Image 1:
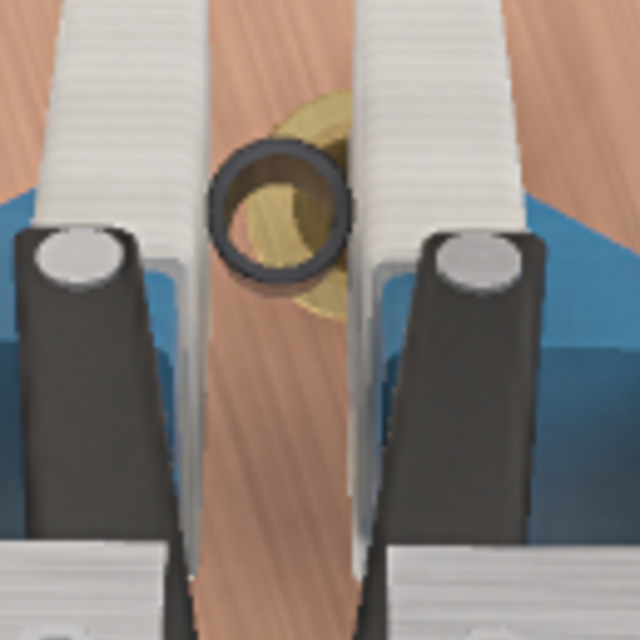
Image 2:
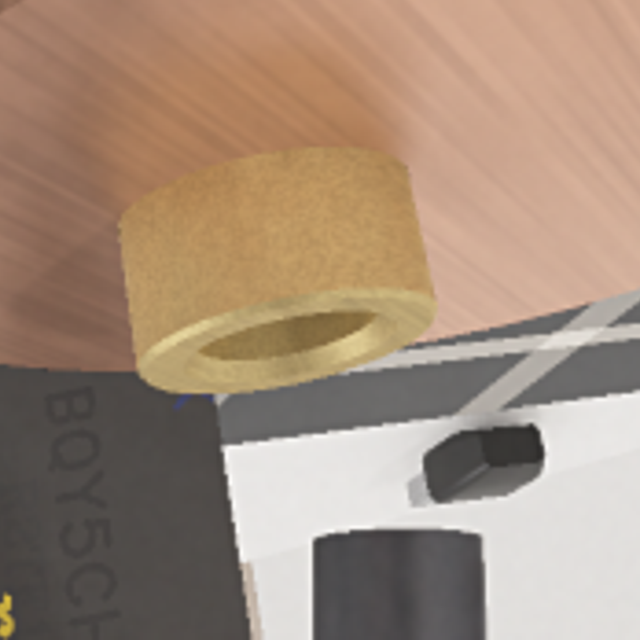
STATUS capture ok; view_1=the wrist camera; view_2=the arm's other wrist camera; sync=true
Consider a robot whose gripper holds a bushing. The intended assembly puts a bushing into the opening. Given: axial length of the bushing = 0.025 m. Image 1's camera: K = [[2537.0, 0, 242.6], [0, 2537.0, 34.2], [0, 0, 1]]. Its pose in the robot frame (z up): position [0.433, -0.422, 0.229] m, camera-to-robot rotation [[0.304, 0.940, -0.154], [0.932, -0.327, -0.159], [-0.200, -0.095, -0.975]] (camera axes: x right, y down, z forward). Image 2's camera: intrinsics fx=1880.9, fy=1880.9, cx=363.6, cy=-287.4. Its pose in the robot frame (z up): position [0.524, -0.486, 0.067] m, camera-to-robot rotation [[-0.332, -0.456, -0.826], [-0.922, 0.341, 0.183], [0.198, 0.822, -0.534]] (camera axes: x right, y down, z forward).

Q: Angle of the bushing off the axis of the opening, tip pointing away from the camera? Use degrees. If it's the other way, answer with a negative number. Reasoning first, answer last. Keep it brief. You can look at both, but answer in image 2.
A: If it were straight, the bushing would be seen about 81° from end-on
It's seen about 83° from end-on
Its tail end leans 83 - 81 = 2° further from the camera, so its tip points nearer to the camera
Final answer: -2

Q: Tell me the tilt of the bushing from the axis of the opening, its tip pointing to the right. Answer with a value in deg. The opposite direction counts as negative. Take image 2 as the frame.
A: +11

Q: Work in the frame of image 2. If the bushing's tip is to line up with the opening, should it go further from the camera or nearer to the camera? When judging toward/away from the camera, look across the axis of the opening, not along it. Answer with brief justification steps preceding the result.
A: Tip at (397, 539), opening at (290, 348)
Gap along the axis ≈ 11.8 mm
Pushed straight in, it lands at (355, 322)
Its miss has a component of 11.1 px nearer to the camera
Scale that way ≈ 4.57 px/mm
Offset = 11.1 / 4.57 = 2.4 mm
Final answer: further
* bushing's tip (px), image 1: (279, 233)
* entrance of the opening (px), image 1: (359, 204)
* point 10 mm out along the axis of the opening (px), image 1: (337, 200)
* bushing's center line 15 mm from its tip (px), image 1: (279, 220)
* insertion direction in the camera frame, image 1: [0.20, 0.09, 0.98]
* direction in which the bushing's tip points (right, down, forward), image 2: [-0.01, -0.86, 0.51]
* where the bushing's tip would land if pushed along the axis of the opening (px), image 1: (308, 236)
